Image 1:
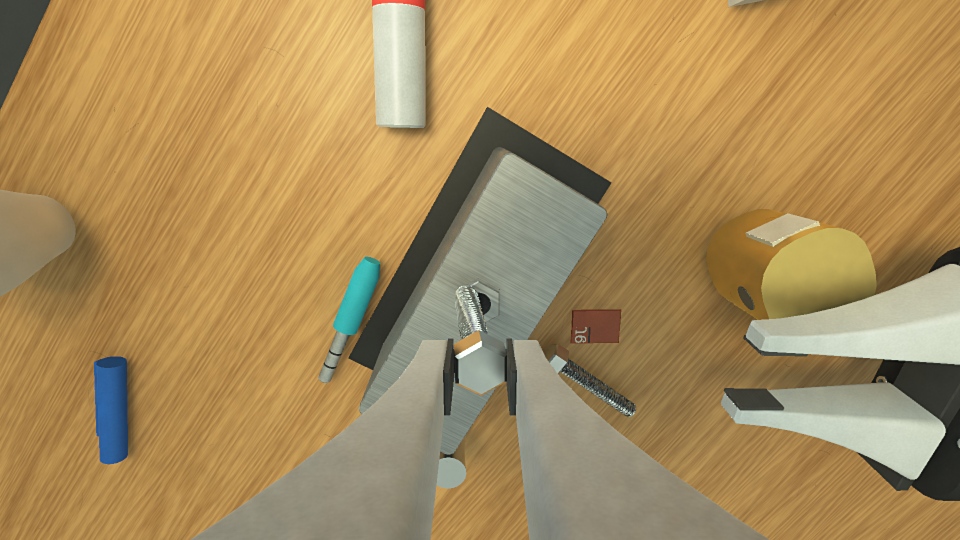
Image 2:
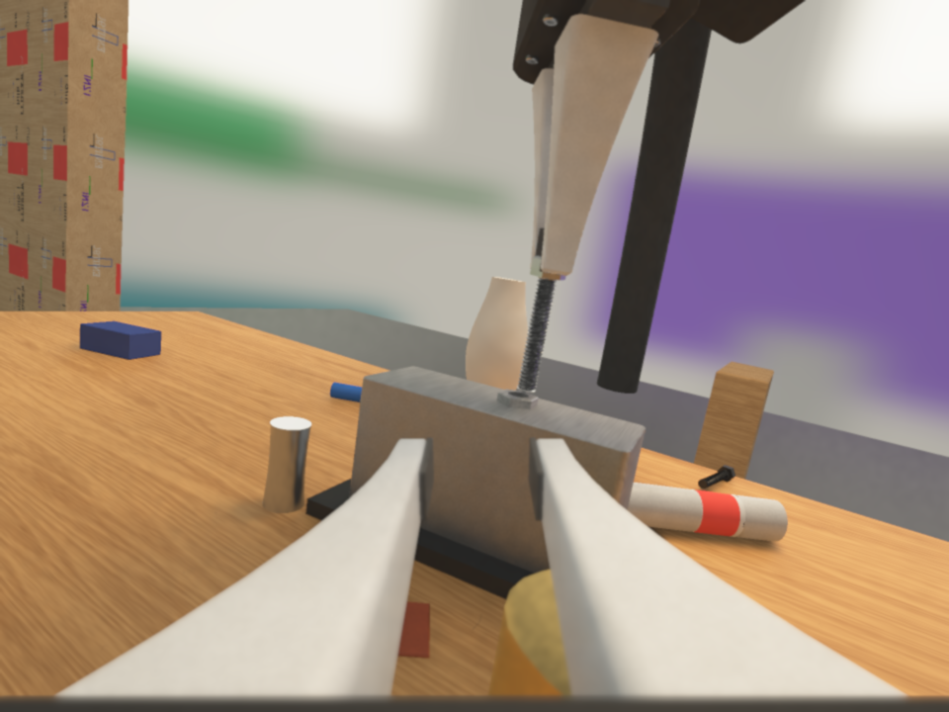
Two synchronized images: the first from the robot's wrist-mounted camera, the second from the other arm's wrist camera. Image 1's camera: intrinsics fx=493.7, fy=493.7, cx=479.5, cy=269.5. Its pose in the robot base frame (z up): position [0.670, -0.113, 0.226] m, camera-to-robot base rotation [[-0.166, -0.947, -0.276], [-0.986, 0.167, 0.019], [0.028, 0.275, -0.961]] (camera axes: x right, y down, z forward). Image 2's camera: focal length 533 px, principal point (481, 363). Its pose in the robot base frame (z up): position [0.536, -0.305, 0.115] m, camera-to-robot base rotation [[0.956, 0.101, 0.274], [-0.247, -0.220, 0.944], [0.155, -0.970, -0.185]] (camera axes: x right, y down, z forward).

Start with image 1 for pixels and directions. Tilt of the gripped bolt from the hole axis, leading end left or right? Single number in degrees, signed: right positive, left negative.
-3.9

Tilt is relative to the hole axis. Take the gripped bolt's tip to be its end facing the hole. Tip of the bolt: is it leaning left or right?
Left.

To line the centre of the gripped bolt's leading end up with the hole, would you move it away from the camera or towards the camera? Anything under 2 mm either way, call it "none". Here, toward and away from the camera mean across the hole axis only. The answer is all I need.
away

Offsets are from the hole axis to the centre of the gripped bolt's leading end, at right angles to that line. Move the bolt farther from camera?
Yes

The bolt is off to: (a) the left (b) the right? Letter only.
a

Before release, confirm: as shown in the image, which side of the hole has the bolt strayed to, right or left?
Left

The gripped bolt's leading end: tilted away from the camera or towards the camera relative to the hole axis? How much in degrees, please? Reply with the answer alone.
0.3 degrees towards
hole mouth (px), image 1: (478, 304)
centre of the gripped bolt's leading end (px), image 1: (465, 295)
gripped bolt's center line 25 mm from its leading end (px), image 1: (471, 323)
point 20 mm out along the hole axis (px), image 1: (480, 326)
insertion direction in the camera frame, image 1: [-0.03, -0.28, 0.96]
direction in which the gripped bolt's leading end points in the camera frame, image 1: [-0.10, -0.28, 0.96]
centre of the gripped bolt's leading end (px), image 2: (526, 389)
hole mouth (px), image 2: (518, 394)
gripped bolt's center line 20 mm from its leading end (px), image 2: (535, 343)
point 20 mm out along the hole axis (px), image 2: (526, 346)
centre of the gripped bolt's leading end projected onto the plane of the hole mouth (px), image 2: (525, 392)
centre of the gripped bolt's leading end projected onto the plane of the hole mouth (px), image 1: (465, 294)

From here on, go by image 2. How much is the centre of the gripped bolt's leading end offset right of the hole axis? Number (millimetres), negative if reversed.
2.8

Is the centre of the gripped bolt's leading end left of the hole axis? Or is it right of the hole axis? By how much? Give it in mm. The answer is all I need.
2.8 mm right
